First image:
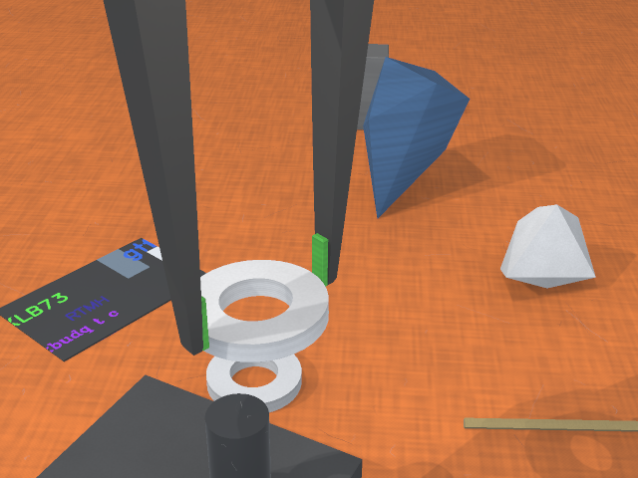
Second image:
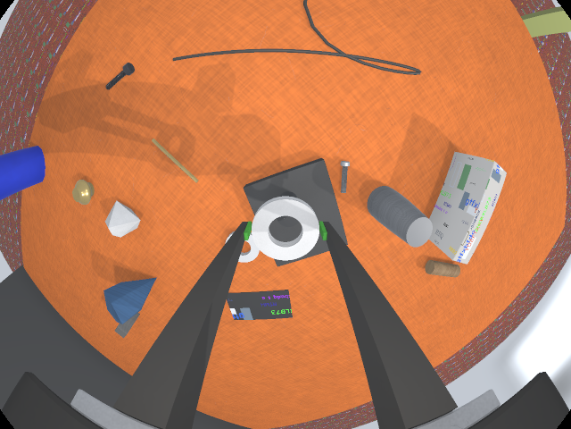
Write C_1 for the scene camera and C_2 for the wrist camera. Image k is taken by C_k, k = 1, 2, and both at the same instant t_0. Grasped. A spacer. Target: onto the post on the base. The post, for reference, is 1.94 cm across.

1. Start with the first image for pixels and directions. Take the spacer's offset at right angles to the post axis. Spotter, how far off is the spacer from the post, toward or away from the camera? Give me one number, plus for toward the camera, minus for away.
+5.1 mm

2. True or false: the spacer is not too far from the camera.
True

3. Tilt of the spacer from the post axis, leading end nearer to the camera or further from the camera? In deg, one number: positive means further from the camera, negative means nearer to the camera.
-1

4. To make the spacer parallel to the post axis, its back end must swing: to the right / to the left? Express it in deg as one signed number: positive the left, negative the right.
-1

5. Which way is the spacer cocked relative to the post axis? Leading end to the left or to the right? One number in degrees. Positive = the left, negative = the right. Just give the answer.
-1
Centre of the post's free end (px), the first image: (237, 415)
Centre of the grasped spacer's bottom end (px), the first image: (257, 316)
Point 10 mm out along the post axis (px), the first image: (235, 390)
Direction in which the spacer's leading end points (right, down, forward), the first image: [0.01, 0.86, 0.52]
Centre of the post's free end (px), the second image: (288, 215)
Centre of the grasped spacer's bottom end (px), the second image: (285, 227)
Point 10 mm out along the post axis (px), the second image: (288, 220)
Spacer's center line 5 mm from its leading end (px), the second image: (285, 231)
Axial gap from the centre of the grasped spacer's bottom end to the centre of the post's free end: 40.6 mm
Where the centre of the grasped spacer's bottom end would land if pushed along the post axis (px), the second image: (285, 205)
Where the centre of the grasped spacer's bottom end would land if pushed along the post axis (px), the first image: (260, 425)
